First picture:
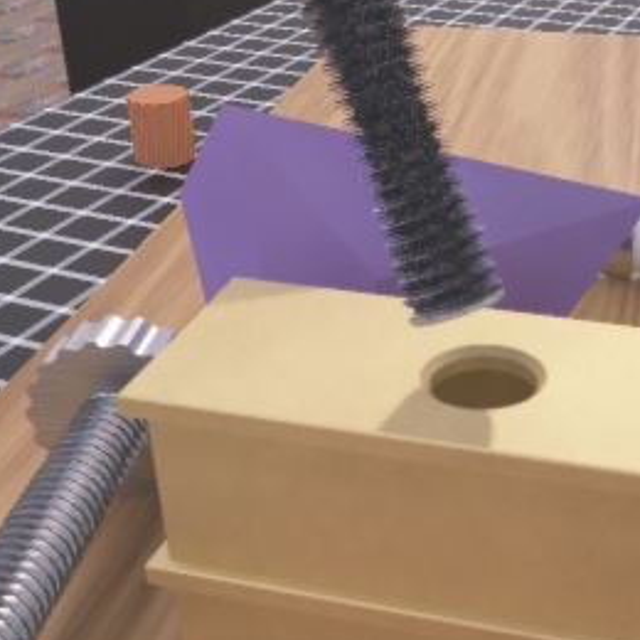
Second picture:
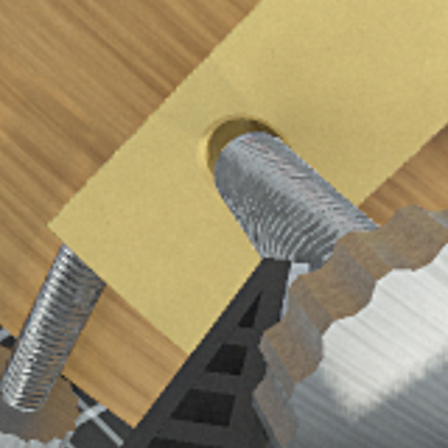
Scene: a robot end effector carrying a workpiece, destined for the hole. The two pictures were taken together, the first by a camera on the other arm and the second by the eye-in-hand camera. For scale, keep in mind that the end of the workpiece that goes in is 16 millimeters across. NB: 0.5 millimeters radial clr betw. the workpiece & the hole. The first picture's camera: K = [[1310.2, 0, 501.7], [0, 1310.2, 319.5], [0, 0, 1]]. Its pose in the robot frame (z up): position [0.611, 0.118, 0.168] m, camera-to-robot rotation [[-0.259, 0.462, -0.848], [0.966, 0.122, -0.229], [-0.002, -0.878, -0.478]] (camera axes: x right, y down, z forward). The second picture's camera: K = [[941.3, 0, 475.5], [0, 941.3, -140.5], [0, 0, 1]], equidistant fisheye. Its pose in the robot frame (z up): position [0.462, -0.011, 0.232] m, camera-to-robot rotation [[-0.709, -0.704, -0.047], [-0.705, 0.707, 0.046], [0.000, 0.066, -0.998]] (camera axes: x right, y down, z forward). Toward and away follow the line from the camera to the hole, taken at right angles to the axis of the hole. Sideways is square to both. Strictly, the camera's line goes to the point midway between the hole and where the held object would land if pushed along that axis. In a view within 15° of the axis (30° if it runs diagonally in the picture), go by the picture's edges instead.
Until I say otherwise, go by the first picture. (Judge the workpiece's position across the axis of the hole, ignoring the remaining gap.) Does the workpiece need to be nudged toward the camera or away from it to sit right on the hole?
Toward it
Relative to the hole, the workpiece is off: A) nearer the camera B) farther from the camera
B
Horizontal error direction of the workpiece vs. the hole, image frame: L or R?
L
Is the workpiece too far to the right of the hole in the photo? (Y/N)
N
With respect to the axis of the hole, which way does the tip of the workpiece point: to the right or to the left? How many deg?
17.9° right
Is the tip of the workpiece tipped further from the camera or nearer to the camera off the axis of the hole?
Nearer
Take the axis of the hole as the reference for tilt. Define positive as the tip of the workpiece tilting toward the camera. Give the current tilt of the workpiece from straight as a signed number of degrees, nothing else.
20.0
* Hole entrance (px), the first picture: (483,375)
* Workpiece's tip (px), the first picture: (458,310)
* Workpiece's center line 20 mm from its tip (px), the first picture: (415,186)
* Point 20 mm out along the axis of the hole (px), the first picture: (482,259)
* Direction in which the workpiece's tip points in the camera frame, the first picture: [0.32, 0.94, 0.15]
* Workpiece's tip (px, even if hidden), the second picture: (254,172)
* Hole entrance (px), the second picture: (245,161)
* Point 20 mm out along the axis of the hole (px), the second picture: (219,202)
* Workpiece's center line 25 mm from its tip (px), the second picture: (288,211)
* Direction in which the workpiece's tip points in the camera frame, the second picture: [-0.43, 0.06, 0.90]
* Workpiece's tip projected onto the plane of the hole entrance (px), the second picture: (265,153)
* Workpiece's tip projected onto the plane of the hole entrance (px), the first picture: (459,366)
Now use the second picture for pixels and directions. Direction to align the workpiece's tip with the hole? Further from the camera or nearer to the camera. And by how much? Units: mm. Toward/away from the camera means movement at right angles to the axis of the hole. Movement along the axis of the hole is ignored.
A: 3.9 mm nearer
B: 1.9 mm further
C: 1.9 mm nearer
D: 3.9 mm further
D
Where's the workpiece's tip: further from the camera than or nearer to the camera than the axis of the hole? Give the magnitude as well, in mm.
3.9 mm nearer
